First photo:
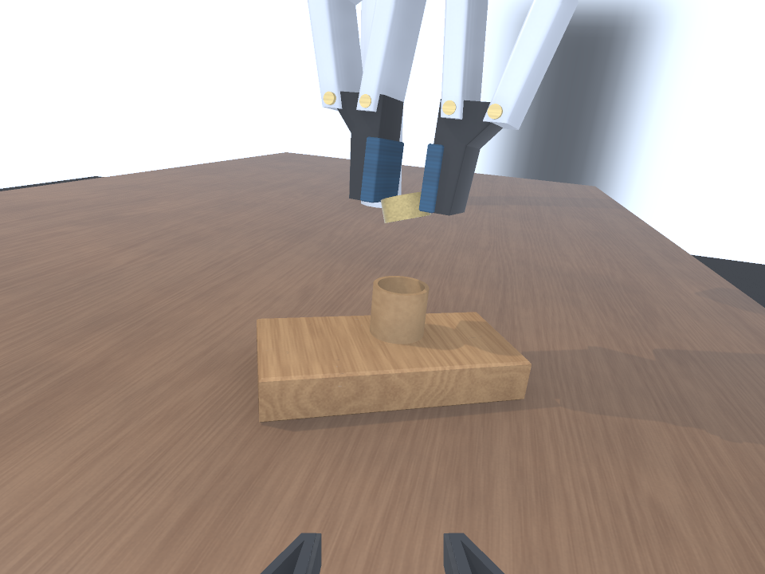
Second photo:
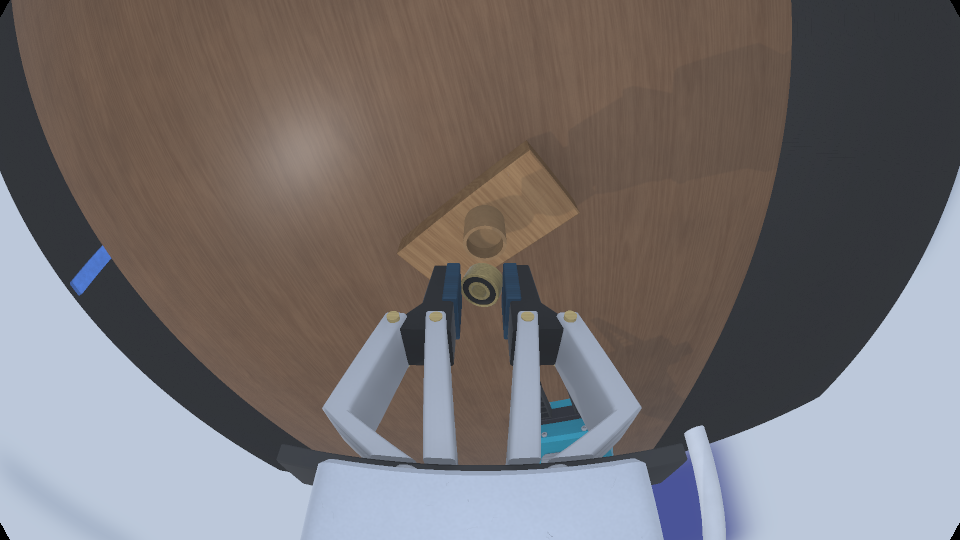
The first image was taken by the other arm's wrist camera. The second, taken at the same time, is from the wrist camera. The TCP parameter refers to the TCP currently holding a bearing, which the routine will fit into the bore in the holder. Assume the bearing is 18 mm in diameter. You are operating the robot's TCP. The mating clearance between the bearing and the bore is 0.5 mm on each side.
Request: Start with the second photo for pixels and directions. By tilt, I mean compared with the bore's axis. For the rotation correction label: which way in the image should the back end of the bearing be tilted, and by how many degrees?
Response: Right, 19°
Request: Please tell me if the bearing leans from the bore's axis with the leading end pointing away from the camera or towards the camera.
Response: away
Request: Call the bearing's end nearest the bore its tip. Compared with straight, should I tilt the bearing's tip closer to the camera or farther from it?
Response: Closer to the camera.
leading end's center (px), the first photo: (407, 219)
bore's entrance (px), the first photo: (401, 285)
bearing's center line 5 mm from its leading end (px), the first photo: (405, 206)
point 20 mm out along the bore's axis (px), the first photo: (406, 236)
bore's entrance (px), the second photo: (484, 243)
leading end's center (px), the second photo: (485, 279)
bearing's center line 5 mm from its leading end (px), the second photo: (481, 286)
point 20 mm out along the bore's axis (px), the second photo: (485, 269)
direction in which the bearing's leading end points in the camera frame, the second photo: [0.32, -0.55, 0.77]
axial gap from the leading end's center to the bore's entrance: 27 mm
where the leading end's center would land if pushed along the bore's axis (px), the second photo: (484, 244)
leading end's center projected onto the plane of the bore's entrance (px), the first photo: (401, 285)
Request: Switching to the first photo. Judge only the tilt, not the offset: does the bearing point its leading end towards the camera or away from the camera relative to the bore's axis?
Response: towards
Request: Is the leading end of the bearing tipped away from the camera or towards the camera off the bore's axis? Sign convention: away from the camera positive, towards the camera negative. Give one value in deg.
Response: -12
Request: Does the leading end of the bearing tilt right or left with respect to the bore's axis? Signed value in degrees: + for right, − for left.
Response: 15
